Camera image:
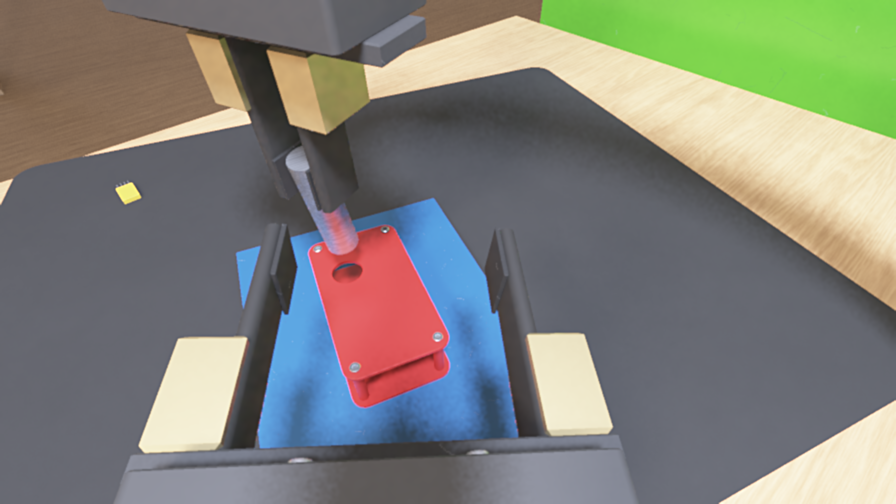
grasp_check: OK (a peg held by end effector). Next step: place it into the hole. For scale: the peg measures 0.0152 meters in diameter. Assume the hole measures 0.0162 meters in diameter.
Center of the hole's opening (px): x=347, y=271
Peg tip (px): x=342, y=241
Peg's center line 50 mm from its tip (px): x=308, y=165
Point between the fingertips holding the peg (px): x=319, y=191
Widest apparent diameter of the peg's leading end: 32 px
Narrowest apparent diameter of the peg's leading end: 23 px
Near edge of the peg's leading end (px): x=346, y=253
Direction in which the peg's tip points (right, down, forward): [0.08, 0.59, 0.80]

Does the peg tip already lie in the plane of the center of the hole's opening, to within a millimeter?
No
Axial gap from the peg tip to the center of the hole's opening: 20.2 mm
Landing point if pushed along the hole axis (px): x=350, y=269

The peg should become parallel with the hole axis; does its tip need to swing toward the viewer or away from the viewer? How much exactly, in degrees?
Toward, 7°

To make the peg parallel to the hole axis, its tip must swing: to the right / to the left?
Left

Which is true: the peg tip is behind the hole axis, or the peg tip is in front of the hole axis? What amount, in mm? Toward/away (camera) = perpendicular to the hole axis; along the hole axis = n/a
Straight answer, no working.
Behind, 0.9 mm

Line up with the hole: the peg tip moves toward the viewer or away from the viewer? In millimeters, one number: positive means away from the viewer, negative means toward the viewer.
-0.9
